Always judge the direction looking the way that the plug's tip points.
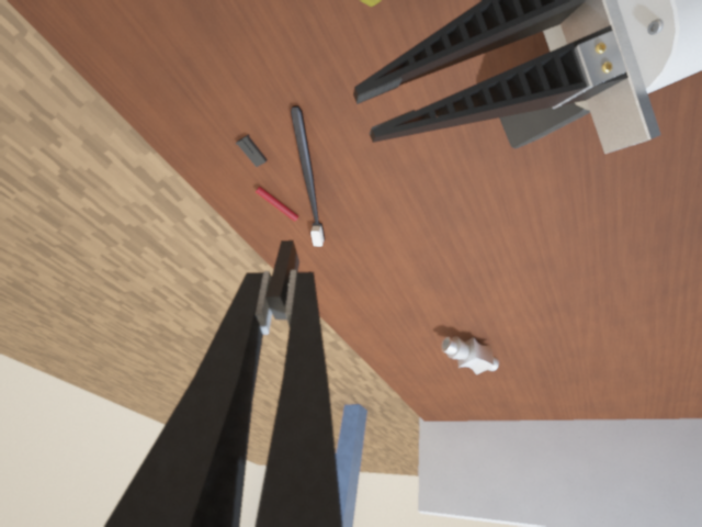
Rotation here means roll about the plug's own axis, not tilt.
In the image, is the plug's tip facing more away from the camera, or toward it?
away
